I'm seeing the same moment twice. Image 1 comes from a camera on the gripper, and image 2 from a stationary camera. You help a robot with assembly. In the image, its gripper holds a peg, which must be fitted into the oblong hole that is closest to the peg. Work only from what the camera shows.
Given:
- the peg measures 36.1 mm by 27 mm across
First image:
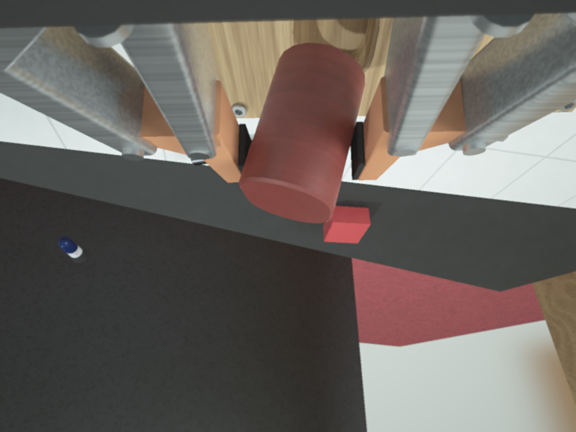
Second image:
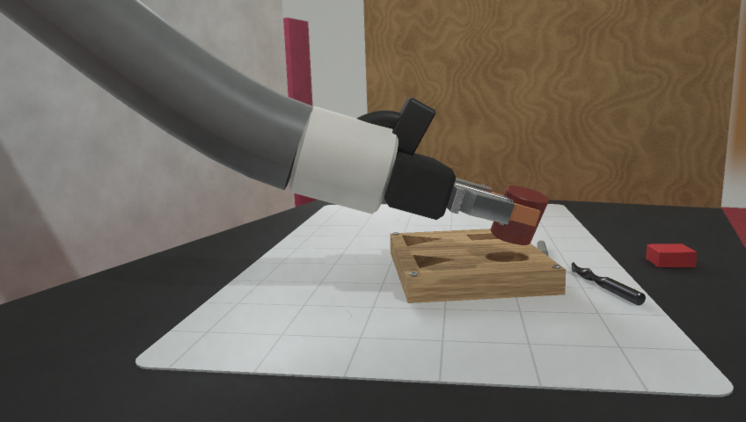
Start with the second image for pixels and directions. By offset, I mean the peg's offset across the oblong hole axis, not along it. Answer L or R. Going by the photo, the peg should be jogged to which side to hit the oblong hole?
L
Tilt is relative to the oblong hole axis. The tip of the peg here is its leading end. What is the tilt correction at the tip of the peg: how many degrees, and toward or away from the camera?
10.8° toward the camera
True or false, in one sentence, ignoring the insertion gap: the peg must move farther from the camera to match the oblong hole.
True, it must move farther from the camera.
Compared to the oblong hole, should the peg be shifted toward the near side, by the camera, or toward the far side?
Toward the far side, 4.4 mm.
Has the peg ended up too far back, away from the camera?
No
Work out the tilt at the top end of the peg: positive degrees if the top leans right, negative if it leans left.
+19.0°
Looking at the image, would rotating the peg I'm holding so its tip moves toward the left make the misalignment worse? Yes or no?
Yes
